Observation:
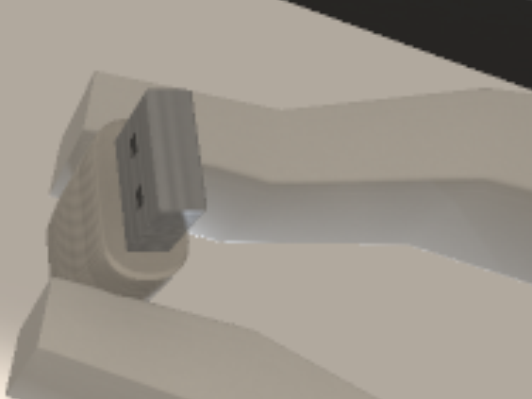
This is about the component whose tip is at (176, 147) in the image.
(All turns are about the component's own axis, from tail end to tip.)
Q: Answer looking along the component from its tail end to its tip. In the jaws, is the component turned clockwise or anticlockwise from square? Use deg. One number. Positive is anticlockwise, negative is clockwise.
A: -17
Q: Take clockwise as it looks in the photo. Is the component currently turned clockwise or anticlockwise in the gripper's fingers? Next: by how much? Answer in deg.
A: 17° anticlockwise
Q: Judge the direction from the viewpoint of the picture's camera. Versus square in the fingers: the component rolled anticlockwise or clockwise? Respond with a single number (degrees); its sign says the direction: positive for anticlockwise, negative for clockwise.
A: 17
